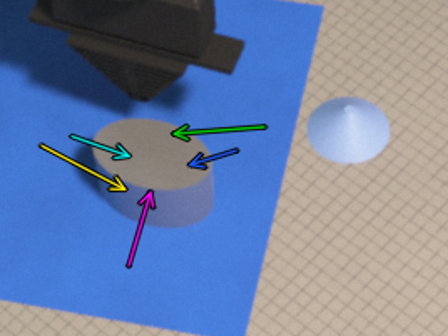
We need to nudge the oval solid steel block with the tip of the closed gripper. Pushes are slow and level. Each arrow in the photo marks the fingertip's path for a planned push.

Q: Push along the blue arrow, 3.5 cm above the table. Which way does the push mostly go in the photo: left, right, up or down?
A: left

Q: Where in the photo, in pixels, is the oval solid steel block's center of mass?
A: (154, 173)

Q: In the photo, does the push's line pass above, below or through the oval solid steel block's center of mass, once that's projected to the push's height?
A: Below it

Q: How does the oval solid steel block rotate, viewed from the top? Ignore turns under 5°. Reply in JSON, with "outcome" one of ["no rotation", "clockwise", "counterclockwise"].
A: {"outcome": "clockwise"}
